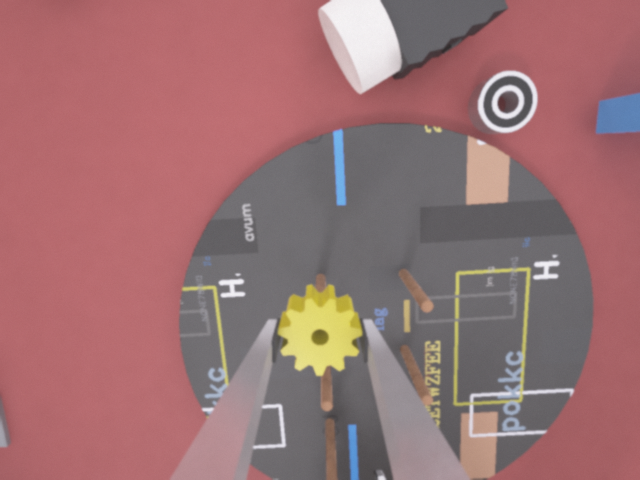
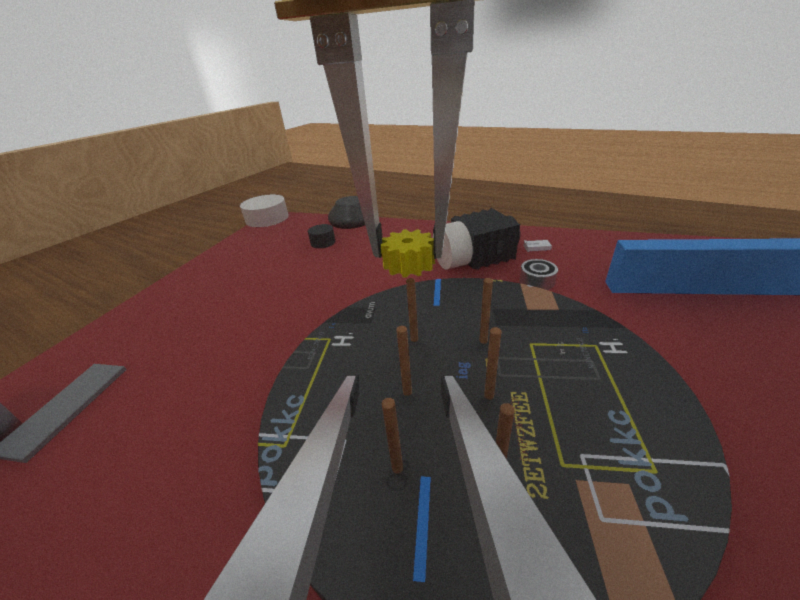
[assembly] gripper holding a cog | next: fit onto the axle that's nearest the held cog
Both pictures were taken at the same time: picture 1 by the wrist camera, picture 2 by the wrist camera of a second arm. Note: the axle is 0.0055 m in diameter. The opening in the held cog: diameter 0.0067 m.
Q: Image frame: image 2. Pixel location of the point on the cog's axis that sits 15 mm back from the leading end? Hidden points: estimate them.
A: (407, 241)
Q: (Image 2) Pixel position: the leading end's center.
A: (409, 264)
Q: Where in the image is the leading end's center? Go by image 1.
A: (319, 319)
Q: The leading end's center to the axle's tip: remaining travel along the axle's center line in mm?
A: 10.4 mm
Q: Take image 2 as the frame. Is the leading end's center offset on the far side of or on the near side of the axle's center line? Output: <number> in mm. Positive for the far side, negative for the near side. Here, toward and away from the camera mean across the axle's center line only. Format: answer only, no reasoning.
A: 1.5
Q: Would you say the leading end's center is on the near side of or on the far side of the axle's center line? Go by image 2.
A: Far side
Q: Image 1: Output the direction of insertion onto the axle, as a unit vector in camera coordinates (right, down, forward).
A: [0.00, -0.22, 0.98]
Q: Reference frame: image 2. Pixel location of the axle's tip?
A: (410, 279)
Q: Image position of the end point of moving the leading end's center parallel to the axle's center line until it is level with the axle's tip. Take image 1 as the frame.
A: (319, 309)
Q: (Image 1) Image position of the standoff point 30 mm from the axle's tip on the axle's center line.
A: (321, 346)
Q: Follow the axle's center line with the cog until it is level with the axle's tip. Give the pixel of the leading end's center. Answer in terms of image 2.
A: (410, 278)
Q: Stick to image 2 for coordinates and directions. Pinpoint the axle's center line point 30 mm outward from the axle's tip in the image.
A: (407, 235)
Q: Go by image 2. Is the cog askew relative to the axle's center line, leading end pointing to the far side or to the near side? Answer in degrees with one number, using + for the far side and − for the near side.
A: 0.0
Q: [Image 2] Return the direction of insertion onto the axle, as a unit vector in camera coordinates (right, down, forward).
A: [0.07, 0.82, 0.57]
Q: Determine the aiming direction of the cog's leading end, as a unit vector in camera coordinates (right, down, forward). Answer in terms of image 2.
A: [0.07, 0.82, 0.57]
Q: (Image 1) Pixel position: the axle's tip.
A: (320, 312)
